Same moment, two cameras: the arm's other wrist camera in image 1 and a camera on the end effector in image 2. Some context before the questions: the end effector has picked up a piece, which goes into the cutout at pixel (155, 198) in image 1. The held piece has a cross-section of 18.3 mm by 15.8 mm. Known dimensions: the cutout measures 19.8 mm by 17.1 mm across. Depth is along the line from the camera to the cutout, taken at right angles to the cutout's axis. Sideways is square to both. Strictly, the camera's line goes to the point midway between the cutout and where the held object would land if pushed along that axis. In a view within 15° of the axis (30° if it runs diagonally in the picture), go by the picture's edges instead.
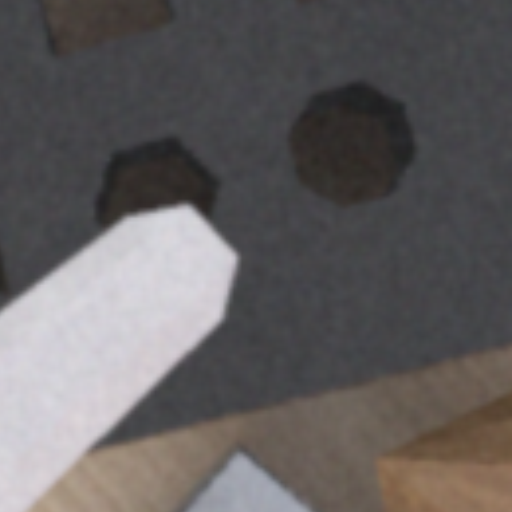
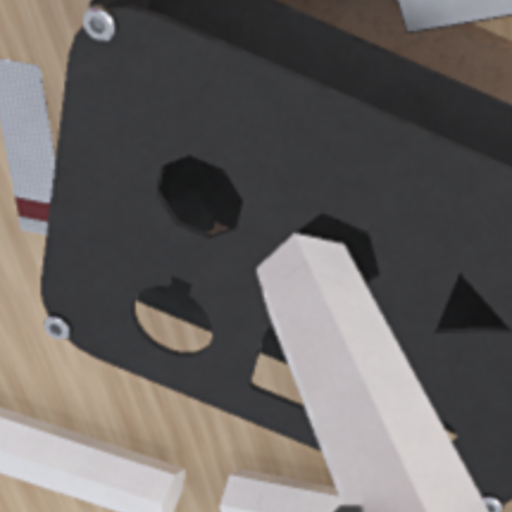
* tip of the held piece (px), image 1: [174, 268]
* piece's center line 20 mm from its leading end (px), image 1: [111, 321]
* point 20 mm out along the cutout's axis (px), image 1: [152, 184]
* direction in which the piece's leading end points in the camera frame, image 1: [0.50, -0.40, 0.77]
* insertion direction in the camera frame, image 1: [0.16, -0.03, 0.99]
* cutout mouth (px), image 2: [335, 255]
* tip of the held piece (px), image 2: [306, 279]
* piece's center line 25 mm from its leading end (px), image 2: [336, 345]
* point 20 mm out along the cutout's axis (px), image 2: [302, 310]
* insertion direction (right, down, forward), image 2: [0.19, -0.61, 0.77]
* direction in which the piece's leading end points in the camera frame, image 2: [-0.34, -0.51, 0.79]
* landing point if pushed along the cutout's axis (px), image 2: [350, 208]
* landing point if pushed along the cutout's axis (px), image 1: [176, 277]
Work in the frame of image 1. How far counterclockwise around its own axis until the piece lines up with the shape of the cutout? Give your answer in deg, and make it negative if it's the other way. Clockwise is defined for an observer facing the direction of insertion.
2
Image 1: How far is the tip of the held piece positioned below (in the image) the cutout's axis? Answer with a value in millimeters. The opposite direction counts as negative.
11.7
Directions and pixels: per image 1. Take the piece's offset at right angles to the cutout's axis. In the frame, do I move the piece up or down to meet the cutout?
up
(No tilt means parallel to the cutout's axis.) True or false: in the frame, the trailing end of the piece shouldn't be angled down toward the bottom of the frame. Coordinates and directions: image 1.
True
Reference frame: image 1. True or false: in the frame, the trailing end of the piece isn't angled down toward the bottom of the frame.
False
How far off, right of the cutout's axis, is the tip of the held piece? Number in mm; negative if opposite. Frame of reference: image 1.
3.1
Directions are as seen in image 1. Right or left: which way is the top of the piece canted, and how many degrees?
Left, 22 degrees
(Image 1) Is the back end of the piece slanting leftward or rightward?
It slants leftward.
